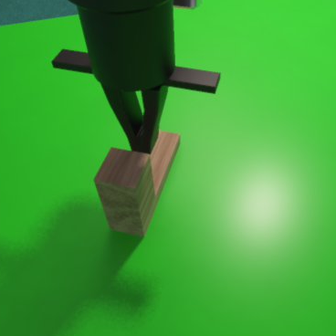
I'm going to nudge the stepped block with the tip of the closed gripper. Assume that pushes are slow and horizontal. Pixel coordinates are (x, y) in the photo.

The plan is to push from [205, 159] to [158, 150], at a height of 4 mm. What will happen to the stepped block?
It slides, and turns counterclockwise by about 20° (seen from above).
